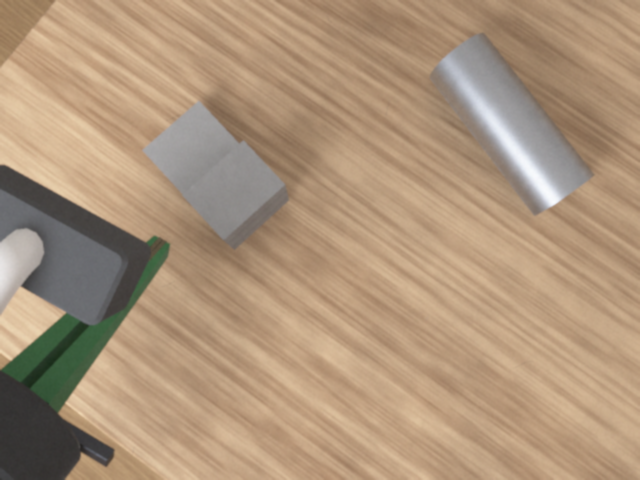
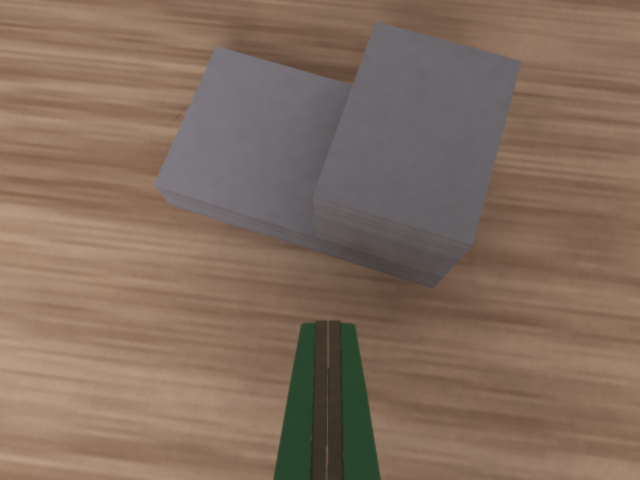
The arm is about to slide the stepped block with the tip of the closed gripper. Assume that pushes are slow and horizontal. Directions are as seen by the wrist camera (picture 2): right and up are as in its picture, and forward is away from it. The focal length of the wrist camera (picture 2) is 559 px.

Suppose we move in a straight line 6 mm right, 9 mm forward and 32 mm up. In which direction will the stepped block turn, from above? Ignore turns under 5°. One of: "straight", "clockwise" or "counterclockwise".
straight

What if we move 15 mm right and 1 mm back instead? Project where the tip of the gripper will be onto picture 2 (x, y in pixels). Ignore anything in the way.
[399, 338]

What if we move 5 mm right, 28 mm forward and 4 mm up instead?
[345, 301]
